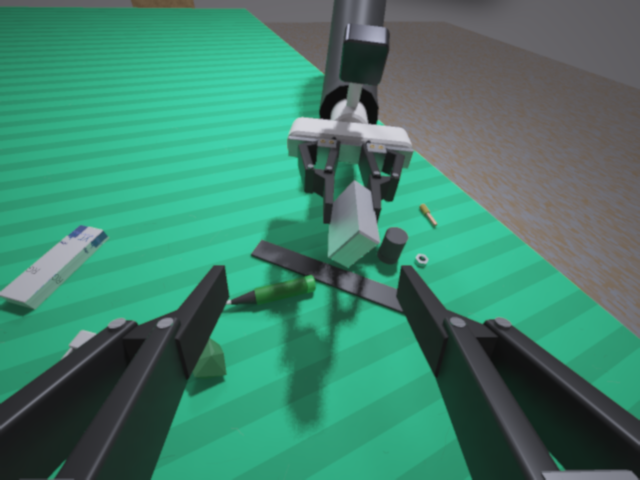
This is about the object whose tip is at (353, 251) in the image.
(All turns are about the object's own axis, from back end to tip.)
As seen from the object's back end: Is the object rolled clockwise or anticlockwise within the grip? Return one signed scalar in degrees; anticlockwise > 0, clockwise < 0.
32
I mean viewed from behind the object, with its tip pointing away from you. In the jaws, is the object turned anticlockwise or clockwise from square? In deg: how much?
Anticlockwise, 32°
